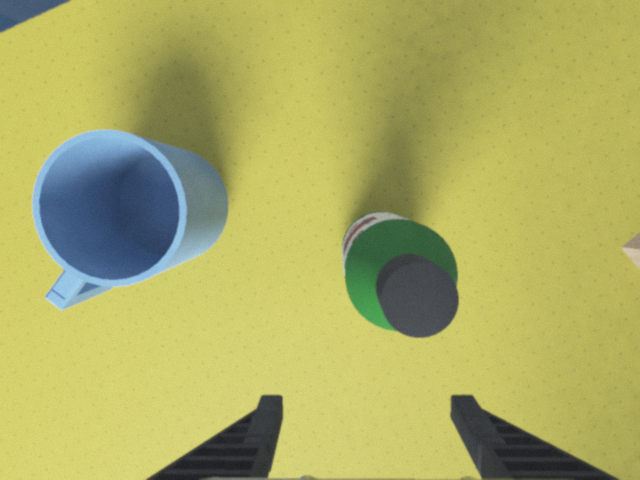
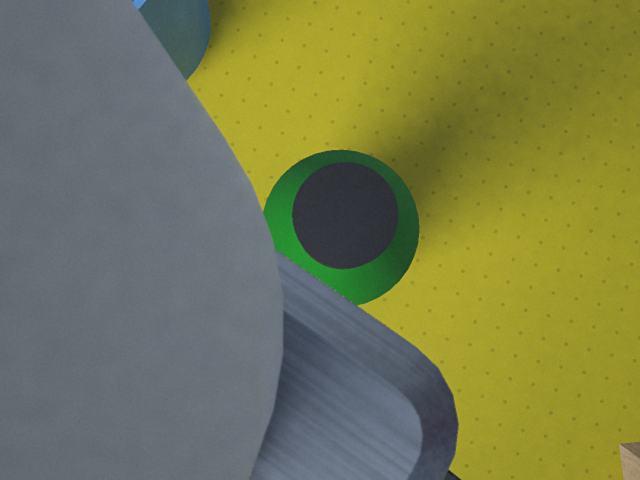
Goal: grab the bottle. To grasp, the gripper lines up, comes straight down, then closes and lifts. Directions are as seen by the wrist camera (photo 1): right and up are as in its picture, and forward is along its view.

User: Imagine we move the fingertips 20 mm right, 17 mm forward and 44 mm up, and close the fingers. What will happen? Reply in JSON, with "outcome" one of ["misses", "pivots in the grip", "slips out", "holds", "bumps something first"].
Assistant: {"outcome": "holds"}

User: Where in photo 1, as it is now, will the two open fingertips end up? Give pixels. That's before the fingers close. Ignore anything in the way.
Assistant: [335, 283] and [486, 281]

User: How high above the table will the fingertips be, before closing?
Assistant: 131 mm

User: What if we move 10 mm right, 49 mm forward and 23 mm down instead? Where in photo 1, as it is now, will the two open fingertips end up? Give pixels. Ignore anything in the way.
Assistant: [312, 416] and [440, 416]

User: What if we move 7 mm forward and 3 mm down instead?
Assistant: [285, 407] and [444, 407]

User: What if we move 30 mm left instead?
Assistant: [203, 406] and [368, 406]

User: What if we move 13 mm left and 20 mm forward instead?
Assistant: [257, 388] and [405, 388]

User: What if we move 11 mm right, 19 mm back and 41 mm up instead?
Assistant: [313, 302] and [502, 300]

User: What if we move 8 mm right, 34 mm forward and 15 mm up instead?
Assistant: [307, 344] and [444, 344]

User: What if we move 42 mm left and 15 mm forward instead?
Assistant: [183, 392] and [334, 392]

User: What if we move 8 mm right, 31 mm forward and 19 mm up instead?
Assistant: [306, 337] and [446, 336]
